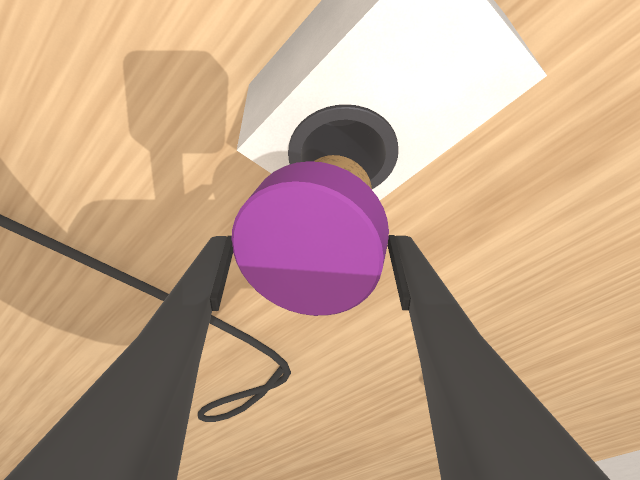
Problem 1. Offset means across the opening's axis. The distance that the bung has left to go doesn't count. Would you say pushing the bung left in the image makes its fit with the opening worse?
Yes
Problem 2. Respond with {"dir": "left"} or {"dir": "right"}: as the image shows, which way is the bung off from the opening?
{"dir": "left"}
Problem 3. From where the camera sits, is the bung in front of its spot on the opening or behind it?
behind
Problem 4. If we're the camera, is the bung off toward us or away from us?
away from us
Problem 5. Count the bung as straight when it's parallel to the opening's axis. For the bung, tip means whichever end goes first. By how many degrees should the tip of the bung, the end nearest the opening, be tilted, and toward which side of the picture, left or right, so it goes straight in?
12° to the left
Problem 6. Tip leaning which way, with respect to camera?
Away from the camera.
